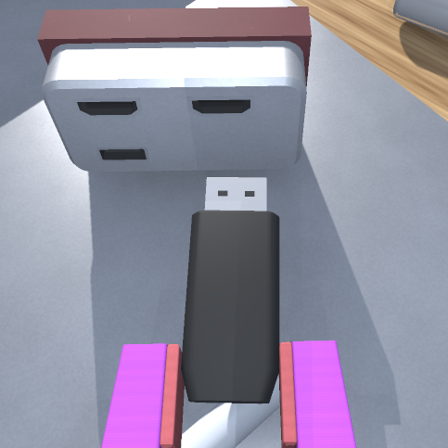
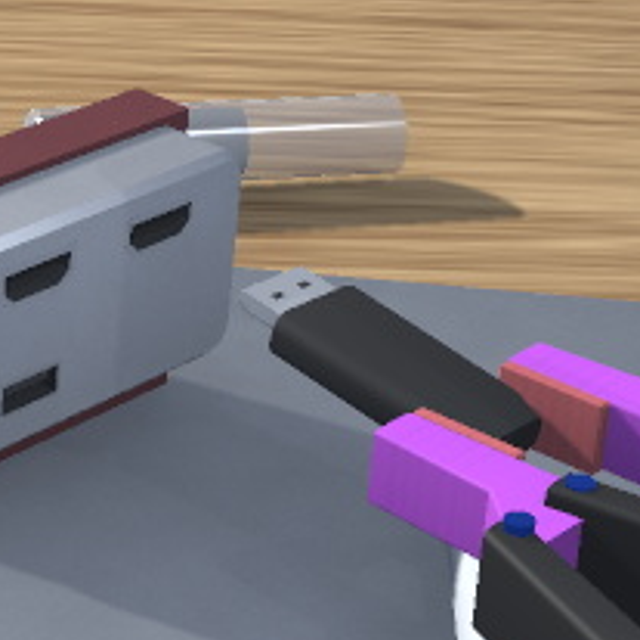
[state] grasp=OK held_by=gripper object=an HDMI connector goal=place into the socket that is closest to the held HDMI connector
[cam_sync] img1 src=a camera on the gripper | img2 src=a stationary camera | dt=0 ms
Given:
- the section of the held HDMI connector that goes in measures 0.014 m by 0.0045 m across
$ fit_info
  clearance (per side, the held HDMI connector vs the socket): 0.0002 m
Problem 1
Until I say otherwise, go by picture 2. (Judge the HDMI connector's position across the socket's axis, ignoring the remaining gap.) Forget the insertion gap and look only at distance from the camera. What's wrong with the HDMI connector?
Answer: Too far from the camera.
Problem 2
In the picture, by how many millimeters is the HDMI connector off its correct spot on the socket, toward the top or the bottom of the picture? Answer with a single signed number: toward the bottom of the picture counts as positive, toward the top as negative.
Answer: +2.3 mm
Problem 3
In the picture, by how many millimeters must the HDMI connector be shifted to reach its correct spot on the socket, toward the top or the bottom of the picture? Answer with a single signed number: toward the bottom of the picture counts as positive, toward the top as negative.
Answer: -2.3 mm
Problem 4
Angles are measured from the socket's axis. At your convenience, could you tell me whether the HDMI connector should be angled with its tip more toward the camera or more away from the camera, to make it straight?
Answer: Away
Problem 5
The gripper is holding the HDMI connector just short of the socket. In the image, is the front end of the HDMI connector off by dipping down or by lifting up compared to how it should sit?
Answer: up
